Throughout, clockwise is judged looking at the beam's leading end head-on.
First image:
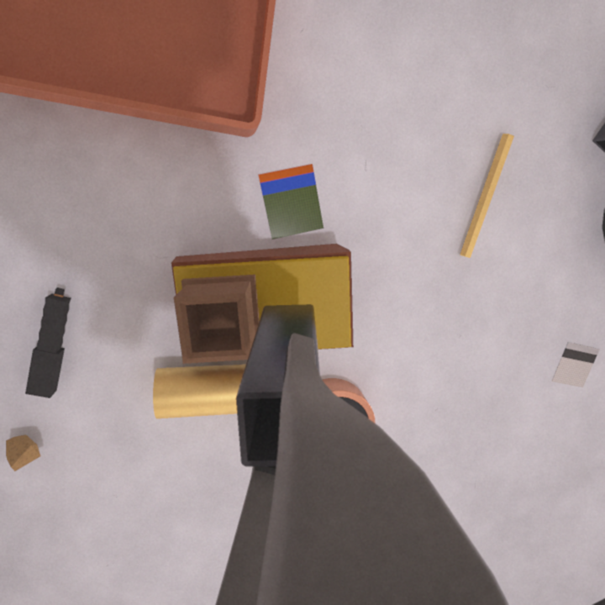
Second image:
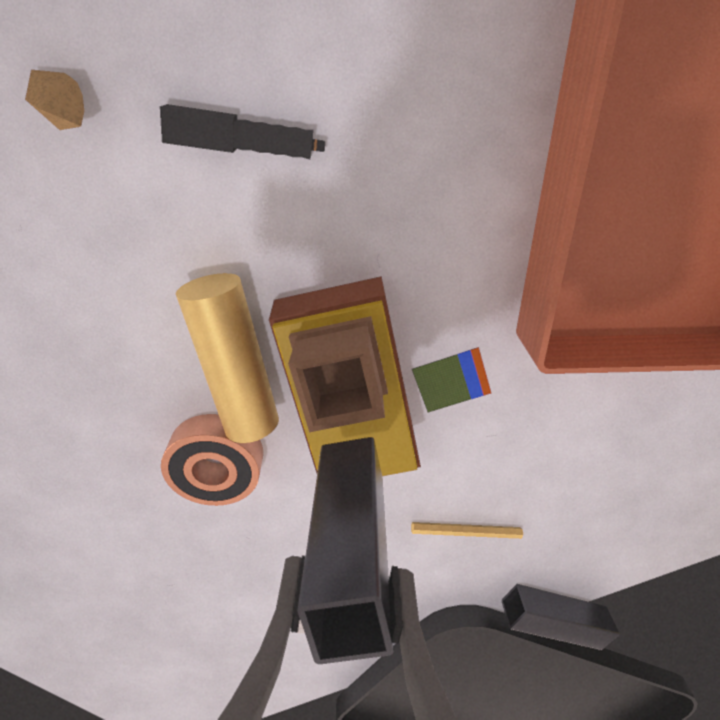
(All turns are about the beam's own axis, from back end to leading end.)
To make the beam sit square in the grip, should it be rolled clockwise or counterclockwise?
counterclockwise
